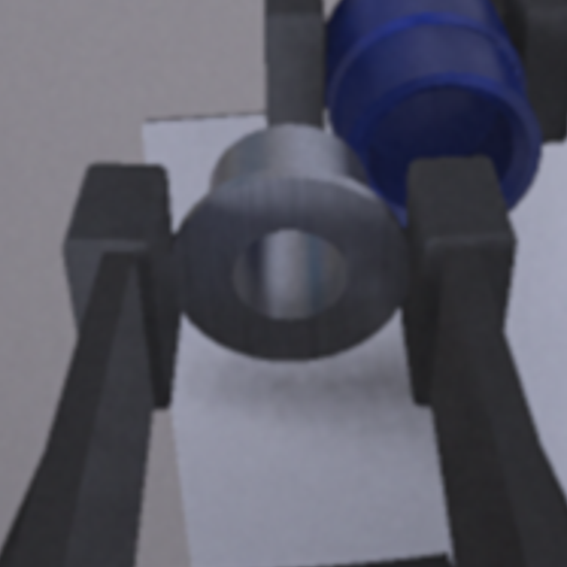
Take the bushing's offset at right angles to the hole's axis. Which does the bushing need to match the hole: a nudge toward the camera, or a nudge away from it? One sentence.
It needs a nudge away from the camera.
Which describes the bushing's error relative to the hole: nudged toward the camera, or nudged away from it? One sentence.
It's nudged toward the camera.
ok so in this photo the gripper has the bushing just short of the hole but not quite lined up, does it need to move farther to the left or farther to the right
farther to the right
